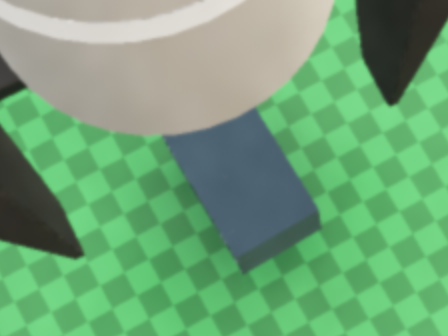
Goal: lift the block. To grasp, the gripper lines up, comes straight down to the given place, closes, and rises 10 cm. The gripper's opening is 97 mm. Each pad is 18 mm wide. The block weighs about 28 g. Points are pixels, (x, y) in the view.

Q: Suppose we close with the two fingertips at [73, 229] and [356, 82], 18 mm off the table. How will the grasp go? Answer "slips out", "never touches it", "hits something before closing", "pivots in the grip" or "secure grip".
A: secure grip
